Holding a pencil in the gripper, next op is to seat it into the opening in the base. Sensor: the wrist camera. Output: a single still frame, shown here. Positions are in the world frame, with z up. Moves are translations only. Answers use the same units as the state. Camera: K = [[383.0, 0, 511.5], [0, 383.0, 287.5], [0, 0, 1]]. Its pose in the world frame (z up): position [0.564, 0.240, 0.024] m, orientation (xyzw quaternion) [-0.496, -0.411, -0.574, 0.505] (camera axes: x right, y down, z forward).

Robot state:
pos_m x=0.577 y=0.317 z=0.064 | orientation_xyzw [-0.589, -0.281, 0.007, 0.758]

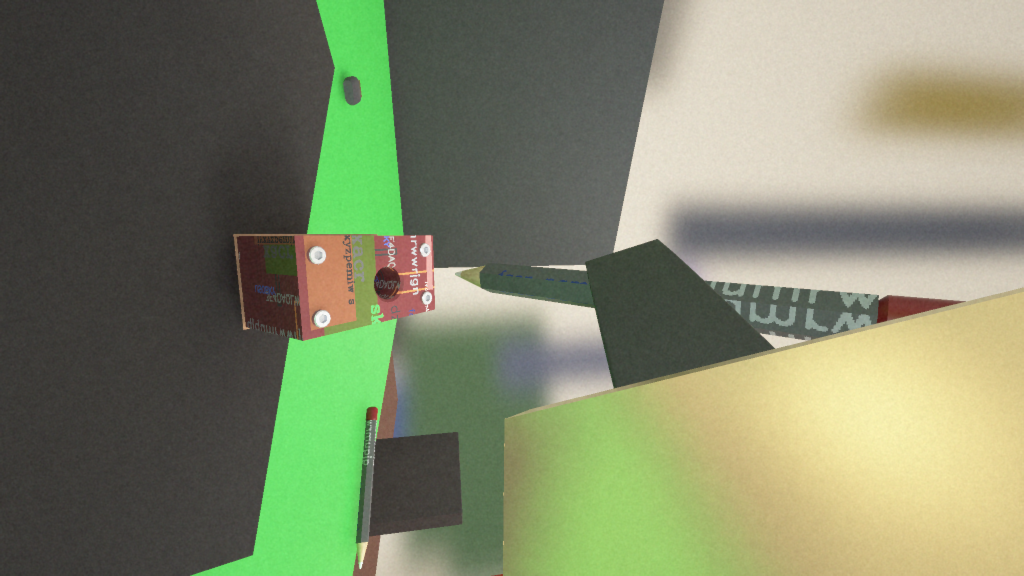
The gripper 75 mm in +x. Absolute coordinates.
x=0.652 y=0.317 z=0.064
